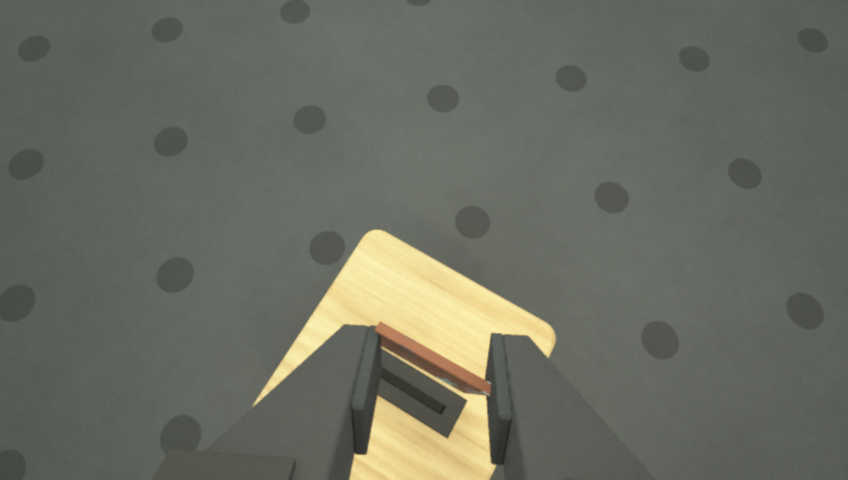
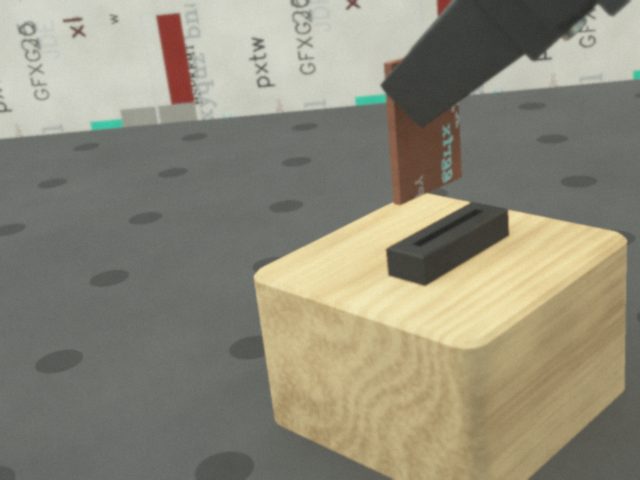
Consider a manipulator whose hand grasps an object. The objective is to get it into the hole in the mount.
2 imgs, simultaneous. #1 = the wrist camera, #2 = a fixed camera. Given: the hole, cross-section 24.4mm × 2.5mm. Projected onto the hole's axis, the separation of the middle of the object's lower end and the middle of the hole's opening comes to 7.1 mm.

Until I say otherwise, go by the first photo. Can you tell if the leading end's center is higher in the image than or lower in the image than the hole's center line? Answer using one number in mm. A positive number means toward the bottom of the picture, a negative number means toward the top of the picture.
-4.8
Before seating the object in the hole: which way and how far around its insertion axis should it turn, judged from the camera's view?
clockwise 1.7°
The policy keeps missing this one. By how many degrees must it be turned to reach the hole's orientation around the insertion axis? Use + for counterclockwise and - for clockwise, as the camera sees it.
-1.7°
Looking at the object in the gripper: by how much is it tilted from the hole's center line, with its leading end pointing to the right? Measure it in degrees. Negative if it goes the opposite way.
-2.8
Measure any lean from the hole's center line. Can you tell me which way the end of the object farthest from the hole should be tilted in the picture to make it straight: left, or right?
Left
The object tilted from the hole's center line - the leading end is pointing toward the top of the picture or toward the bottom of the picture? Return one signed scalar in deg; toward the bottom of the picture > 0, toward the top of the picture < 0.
-0.2
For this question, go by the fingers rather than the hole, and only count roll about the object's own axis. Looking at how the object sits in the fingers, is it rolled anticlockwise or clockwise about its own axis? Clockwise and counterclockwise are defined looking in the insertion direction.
clockwise
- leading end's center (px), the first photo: (423, 365)
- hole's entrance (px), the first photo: (403, 385)
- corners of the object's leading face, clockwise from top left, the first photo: (383, 337), (467, 385), (463, 393), (378, 345)
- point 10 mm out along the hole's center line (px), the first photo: (402, 385)
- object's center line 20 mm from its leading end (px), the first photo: (429, 361)
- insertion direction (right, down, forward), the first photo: [-0.01, 0.30, 0.95]
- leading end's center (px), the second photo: (428, 190)
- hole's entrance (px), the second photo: (448, 227)
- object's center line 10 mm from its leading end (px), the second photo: (426, 149)
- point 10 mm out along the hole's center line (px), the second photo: (446, 186)
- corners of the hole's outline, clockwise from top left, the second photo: (411, 244), (475, 209), (484, 210), (420, 246)
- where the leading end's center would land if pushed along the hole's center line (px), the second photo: (430, 219)
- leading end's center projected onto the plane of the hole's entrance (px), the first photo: (422, 366)
